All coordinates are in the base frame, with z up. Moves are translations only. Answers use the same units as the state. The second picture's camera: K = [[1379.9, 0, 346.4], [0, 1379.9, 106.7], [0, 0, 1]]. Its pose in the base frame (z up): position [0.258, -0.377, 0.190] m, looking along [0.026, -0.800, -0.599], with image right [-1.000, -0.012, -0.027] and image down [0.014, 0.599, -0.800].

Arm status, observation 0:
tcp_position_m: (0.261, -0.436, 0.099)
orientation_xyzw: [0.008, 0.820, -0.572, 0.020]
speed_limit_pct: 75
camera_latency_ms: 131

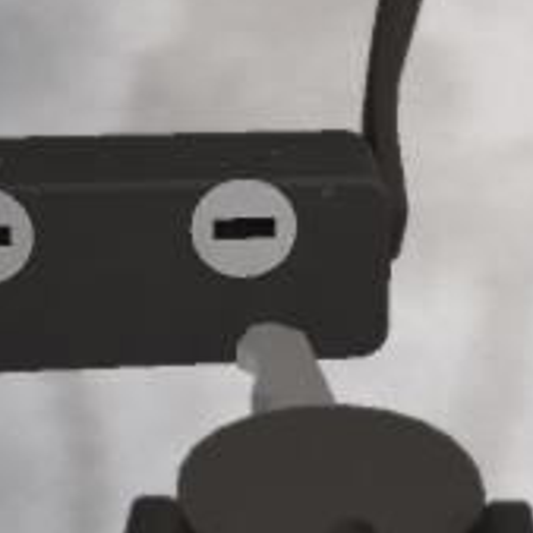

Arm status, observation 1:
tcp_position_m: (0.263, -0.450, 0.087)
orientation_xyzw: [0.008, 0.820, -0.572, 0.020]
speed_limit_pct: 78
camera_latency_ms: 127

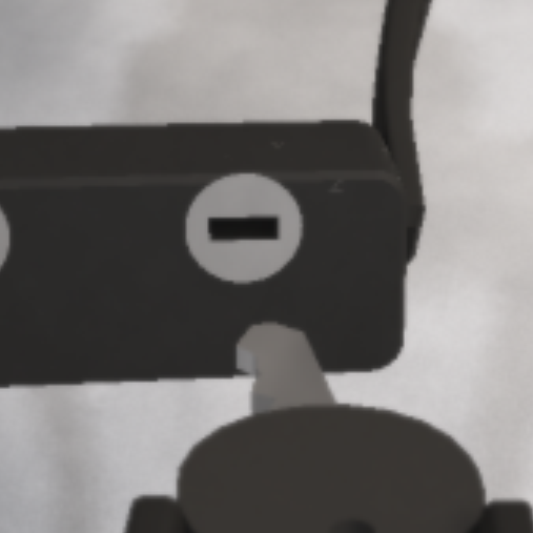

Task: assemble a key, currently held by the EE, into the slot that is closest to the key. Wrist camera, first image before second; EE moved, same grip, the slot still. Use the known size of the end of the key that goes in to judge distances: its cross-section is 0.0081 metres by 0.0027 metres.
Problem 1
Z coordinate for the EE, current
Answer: 0.087

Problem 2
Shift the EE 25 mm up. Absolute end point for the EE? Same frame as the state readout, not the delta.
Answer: (0.263, -0.450, 0.112)
